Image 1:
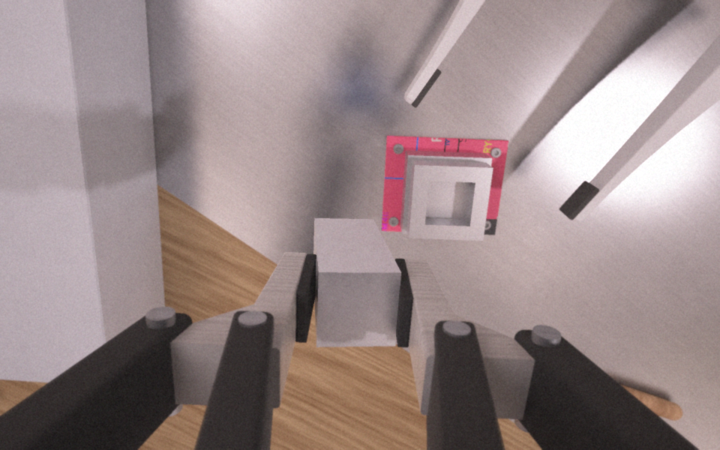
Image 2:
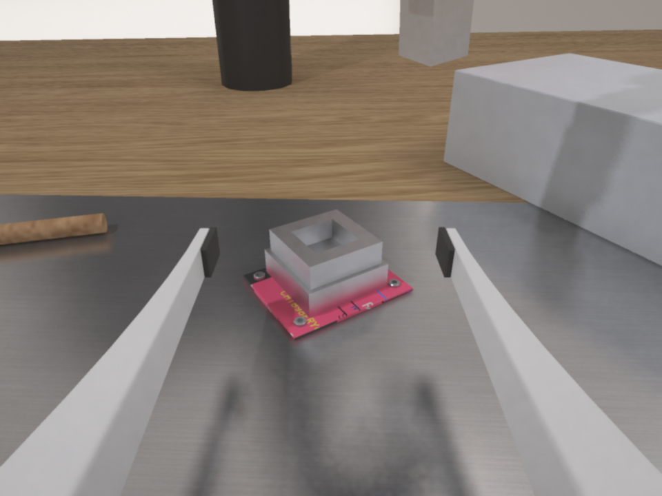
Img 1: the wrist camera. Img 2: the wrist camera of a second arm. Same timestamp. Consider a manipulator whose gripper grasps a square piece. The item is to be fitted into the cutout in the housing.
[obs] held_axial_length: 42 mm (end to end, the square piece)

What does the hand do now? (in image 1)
Tilt the square piece's rear end 7° left, pivoting on its tip. Shift the square piece 40 mm right and 19 mm farther from the camera. Then push it straight in.

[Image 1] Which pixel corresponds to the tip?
(343, 246)

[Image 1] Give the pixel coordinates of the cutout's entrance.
(449, 204)

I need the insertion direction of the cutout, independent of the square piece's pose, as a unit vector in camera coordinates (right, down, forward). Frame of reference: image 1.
[0.00, -0.34, 0.94]

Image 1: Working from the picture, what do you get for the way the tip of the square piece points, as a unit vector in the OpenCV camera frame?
[-0.11, -0.28, 0.95]

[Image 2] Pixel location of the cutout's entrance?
(324, 235)

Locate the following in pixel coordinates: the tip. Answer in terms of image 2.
(432, 55)

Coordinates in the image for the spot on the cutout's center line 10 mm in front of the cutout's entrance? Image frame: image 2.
(324, 213)

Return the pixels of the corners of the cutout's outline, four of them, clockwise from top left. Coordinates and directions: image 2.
(290, 231), (332, 219), (359, 239), (316, 253)

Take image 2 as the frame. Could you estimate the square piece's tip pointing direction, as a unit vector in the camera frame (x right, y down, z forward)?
[0.07, 0.78, 0.62]

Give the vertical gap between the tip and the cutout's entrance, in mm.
64

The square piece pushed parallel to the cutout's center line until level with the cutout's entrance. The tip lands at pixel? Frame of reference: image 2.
(416, 212)

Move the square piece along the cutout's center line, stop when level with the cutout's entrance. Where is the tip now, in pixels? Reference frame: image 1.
(348, 189)

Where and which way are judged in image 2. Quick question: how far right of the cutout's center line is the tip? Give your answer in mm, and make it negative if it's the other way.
37

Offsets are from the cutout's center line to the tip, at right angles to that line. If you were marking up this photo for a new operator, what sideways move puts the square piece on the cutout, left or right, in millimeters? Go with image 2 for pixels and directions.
Left, 37 mm
